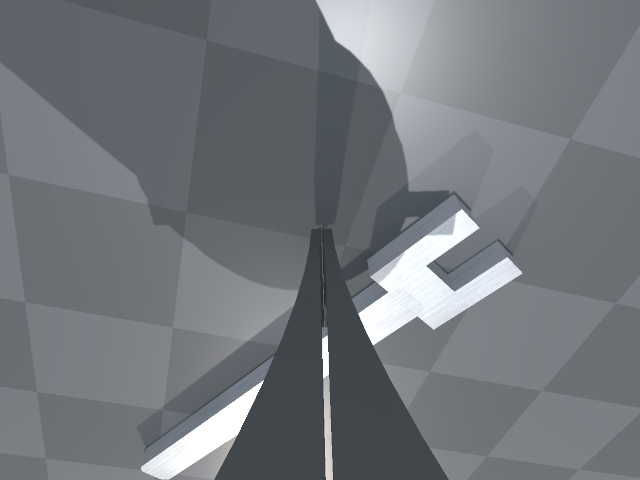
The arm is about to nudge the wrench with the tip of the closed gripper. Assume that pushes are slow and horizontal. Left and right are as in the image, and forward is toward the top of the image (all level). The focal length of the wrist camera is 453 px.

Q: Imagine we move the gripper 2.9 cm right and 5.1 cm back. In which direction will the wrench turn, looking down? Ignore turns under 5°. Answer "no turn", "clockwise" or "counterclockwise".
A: clockwise
